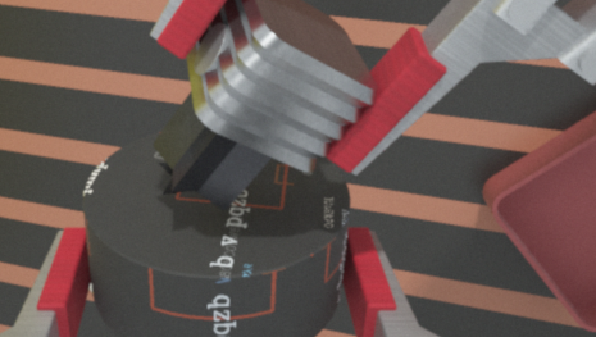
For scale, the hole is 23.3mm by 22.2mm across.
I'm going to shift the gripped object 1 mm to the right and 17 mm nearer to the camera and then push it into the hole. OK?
Not yet. That move goes the wrong way. Tilt the gripped object's back end 32.8° to the left and 7.1° further from the camera, pivoting on its tip. Twist it 19.2° clockwise, as seen from its back end. Move the gripped object 1 mm to the right and 17 mm further from the camera. Then push it straight in.
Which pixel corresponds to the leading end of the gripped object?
(194, 173)
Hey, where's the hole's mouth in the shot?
(200, 175)
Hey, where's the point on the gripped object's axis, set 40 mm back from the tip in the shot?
(308, 29)
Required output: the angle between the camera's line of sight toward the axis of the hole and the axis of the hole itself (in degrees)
57.5°
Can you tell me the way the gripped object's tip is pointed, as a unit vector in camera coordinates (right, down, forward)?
[-0.55, 0.72, 0.43]
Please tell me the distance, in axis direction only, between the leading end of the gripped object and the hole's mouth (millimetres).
12 mm
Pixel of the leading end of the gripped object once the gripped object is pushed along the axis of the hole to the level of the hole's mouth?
(194, 217)
